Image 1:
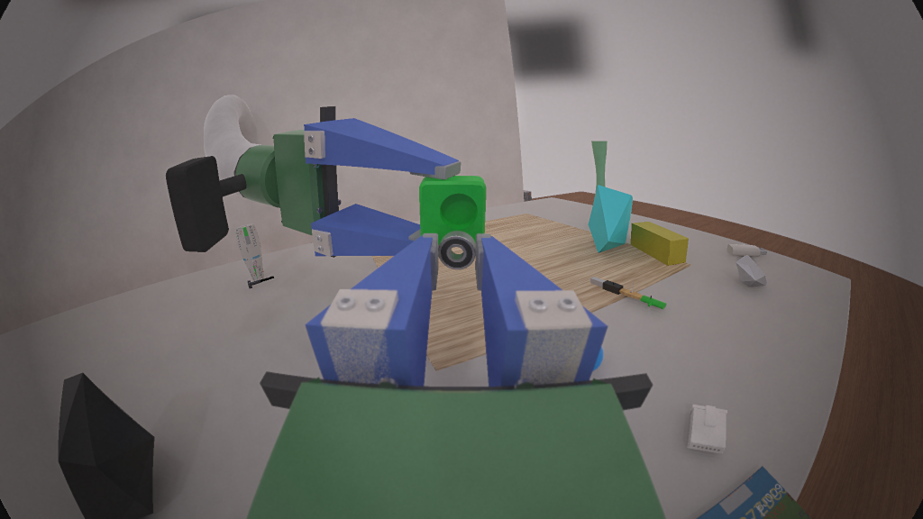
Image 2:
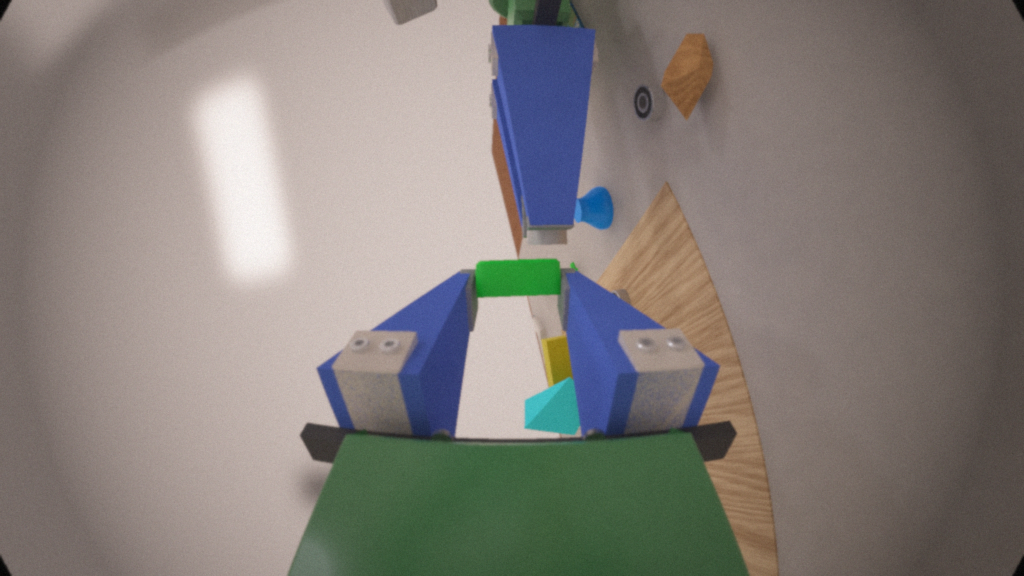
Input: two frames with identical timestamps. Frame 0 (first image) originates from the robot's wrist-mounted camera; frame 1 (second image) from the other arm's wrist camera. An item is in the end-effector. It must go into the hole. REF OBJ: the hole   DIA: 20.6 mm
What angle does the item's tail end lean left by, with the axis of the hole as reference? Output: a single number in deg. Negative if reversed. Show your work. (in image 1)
Leading end at [458, 247]
10 mm back along its center line: [455, 255]
If it were straight, that would be at [458, 255]
The difference has a component of 2.3 px left
At about 1.95 px/mm, that's 2.3 / 1.95 = 1.2 mm
Its tail end leans asin(1.2 / 10) = 7° that way, so its leading end points right
Answer: 7
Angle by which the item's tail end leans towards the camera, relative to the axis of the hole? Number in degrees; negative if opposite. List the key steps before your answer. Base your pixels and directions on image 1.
Leading end at [458, 247]
10 mm back along its center line: [455, 255]
If it were straight, that would be at [458, 255]
The difference has a component of 0.1 px closer to the camera
At about 1.75 px/mm, that's 0.1 / 1.75 = 0.1 mm
Its tail end leans asin(0.1 / 10) = 1° that way, so its leading end points farther from the camera
Answer: 1
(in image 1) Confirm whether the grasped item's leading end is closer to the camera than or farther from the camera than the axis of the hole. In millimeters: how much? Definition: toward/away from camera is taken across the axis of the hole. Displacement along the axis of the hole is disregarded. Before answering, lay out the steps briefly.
Image 1: leading end at [458, 247], hole at [458, 211]
Image 2: leading end at [547, 244], hole at [511, 262]
Let g be the gap along the axis, d the offset away from image 1's camera, and s the offset to the right in image 1
s ≈ -0.4 mm
In image 1 it looks 19.6 mm out along the axis: 0.31 g + 0.95 d = 19.6
In image 2 it looks 8.1 mm out along the axis: 1.0 g - 0.06 s = 8.1
Solving: g = 8.1 mm, d = 18.0 mm
Answer: Farther, 18.0 mm
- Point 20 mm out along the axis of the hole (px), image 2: [510, 221]
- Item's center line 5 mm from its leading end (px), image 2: [547, 234]
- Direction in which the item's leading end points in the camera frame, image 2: [0.03, 0.99, 0.13]
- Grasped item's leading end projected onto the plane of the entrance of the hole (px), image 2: [548, 261]
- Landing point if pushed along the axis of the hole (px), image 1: [458, 241]
